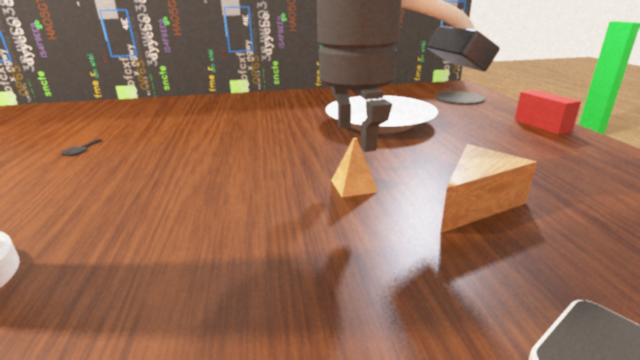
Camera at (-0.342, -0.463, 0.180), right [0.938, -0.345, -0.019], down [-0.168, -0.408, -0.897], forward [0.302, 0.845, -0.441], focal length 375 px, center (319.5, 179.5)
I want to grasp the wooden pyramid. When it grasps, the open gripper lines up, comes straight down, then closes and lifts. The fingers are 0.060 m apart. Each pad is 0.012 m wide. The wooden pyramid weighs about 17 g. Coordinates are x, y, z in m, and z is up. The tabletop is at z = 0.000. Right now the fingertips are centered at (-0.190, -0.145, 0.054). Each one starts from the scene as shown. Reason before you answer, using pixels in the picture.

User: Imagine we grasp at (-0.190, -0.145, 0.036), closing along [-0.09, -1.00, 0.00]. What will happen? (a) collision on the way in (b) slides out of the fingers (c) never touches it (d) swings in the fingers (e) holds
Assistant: Open fingertips: (345, 144) and (365, 165)
Their height above the table: 0.036 m
Way in: clear.
The fingers overlap it by 0.017 m from their tips.
Width at the pads: 0.014 m
Once gripped, the pads press on it about 20° from head-on.
Weight: about 17 g
Center of mass: (354, 173), 0.001 m horizontally from the middle of where it's gripped
The pads can hold that.
Answer: e

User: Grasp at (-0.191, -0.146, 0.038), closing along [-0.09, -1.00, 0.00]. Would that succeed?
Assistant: Open fingertips: (345, 142) and (365, 163)
Their height above the table: 0.038 m
Way in: clear.
The fingers overlap it by 0.015 m from their tips.
Width at the pads: 0.012 m
Once gripped, the pads press on it about 20° from head-on.
Weight: about 17 g
Center of mass: (354, 173), 0.000 m horizontally from the middle of where it's gripped
The pads can hold that.
Answer: Yes.

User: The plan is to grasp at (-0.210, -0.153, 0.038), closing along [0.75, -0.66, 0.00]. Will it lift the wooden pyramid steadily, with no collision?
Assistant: Open fingertips: (311, 153) and (370, 161)
Their height above the table: 0.038 m
Way in: clear.
Between the pads: nothing. They close 0.003 m to the side of it.
Answer: No.

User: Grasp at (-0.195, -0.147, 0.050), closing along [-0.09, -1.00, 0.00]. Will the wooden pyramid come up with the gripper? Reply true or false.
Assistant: Open fingertips: (343, 132) and (363, 153)
Their height above the table: 0.050 m
Way in: clear.
The fingers overlap it by 0.003 m from their tips.
Width at the pads: 0.004 m
Once gripped, the pads press on it about 20° from head-on.
Weight: about 17 g
Center of mass: (354, 173), 0.000 m horizontally from the middle of where it's gripped
The pads can hold that.
Answer: true

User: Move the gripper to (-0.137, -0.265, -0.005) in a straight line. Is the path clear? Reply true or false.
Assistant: Path of the gripper's tip: (355, 137) to (473, 241)
Height above the table: 0.054 m to -0.005 m
After 0.076 m, a finger hits the triangular wooden block at (447, 187).
Answer: false

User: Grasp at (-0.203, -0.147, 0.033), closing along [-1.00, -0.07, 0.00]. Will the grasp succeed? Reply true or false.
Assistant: Open fingertips: (317, 164) and (370, 153)
Their height above the table: 0.033 m
Way in: clear.
The fingers overlap it by 0.019 m from their tips.
Width at the pads: 0.016 m
Once gripped, the pads press on it about 20° from head-on.
Weight: about 17 g
Center of mass: (354, 173), 0.000 m horizontally from the middle of where it's gripped
The pads can hold that.
Answer: true
